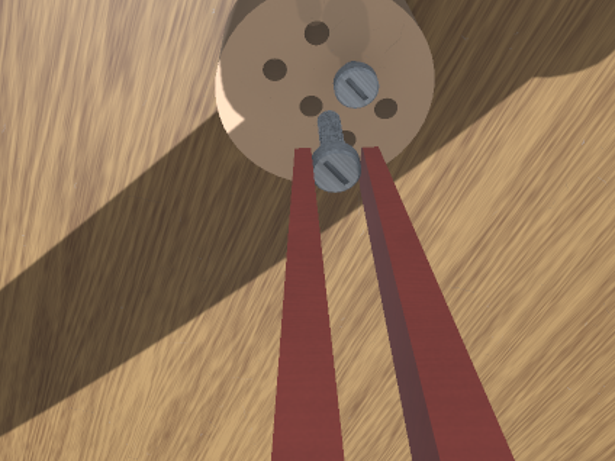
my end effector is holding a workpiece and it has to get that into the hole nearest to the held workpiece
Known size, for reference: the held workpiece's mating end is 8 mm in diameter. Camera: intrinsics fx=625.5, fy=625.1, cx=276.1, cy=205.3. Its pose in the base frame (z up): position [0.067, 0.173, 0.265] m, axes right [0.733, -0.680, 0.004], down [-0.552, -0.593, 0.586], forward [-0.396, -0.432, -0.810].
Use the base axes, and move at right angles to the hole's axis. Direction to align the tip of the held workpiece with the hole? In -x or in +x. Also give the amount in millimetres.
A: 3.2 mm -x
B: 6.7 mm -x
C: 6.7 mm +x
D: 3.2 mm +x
B
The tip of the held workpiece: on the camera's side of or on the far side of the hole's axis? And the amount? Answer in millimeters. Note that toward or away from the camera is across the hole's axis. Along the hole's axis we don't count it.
Camera's side, 3.8 mm
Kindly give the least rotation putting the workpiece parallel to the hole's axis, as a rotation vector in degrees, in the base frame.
[0, 0, 0]
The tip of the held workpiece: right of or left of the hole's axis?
Right
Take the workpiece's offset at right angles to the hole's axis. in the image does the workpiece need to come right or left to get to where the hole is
left
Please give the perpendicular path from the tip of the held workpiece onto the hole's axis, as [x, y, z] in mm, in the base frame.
[-6.7, 0.0, 0.0]
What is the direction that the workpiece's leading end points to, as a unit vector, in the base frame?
[0.00, 0.00, -1.00]
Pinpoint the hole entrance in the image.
(311, 106)
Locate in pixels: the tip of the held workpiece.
(328, 120)
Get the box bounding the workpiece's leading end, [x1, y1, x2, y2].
[317, 110, 340, 130]
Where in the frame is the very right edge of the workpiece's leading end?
(339, 118)
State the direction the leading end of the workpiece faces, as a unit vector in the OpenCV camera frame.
[0.00, -0.59, 0.81]
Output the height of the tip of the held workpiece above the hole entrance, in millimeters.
19.4 mm
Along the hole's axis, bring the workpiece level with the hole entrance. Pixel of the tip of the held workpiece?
(324, 95)
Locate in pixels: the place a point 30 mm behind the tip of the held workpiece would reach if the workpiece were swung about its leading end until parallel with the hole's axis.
(335, 167)
